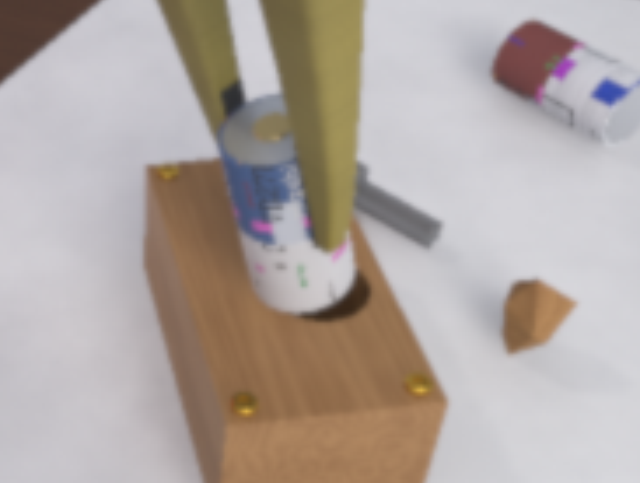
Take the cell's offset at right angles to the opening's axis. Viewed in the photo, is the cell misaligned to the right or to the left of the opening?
Left

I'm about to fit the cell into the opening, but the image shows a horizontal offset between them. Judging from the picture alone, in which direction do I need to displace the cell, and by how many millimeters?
Right, 4.2 mm.

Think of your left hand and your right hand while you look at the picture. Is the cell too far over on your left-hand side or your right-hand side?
It's too far over on the left-hand side.

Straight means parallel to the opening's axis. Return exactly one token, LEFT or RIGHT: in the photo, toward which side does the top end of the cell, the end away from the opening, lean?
LEFT

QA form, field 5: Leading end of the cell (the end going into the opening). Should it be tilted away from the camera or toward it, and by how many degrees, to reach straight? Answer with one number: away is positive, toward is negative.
-9°
